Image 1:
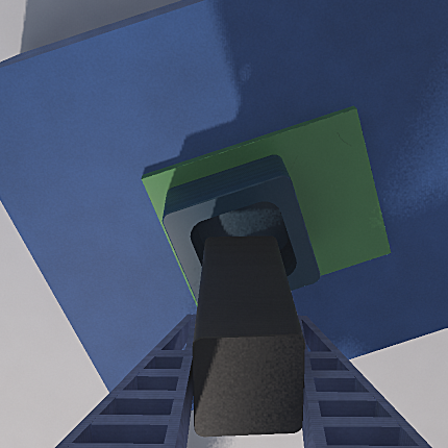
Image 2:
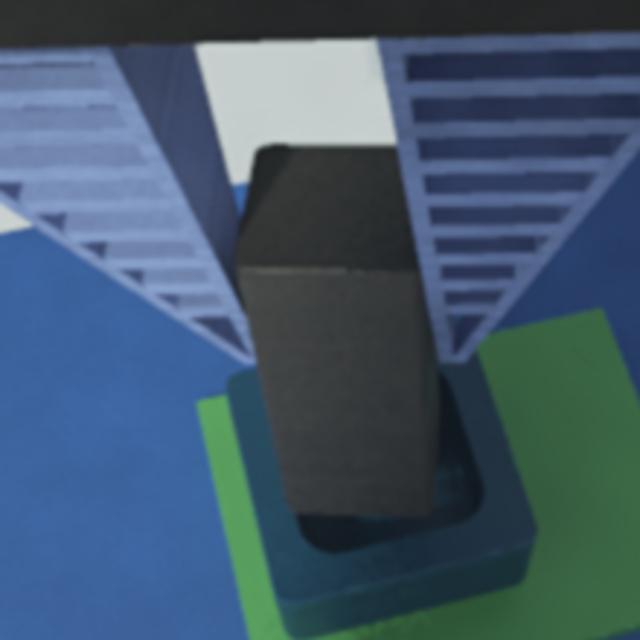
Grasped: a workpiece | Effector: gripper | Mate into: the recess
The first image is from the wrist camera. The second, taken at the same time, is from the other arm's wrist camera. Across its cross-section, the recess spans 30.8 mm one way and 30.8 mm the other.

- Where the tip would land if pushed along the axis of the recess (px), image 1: x=239, y=258
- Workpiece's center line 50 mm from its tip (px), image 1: x=248, y=375
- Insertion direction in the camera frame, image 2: [-0.03, 0.44, 0.90]
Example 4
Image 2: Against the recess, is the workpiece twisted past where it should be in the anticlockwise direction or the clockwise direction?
clockwise
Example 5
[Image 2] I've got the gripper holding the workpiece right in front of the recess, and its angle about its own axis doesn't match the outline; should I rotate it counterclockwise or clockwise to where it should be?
Rotate it 18° counterclockwise.
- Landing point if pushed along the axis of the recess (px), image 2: x=366, y=472
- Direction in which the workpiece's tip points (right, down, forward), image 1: [-0.05, -0.16, 0.99]
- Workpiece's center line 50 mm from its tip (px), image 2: x=337, y=225
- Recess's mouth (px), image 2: x=377, y=455
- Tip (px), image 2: x=364, y=455
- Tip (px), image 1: x=241, y=270
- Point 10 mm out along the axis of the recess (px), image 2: x=376, y=427
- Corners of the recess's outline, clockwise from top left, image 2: x=265, y=397, x=441, y=356, x=493, y=515, x=307, y=562
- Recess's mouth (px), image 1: x=244, y=250
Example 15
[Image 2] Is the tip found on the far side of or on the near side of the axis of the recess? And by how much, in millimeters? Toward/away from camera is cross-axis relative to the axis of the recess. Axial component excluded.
Near side, 3.0 mm
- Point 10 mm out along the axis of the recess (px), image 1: x=247, y=268
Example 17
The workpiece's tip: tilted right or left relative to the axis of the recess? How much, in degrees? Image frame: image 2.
Right, 2°
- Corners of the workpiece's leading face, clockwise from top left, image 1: x=204, y=236, x=277, y=235, x=276, y=302, x=205, y=304
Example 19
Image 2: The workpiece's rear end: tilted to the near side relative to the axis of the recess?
No
